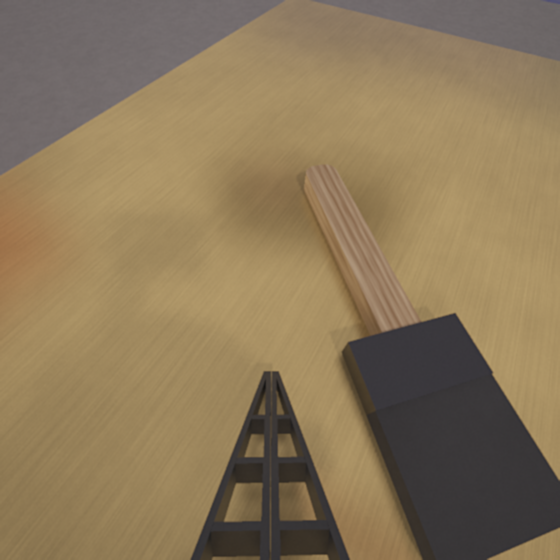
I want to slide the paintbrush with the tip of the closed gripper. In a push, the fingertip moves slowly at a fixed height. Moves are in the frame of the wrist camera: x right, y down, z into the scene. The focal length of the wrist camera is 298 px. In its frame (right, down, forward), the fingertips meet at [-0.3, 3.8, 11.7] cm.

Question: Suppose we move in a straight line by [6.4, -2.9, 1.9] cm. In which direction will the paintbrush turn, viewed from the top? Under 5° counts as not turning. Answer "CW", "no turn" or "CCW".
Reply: CW

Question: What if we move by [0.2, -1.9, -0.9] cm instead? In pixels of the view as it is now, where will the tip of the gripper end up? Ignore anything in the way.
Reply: [276, 331]
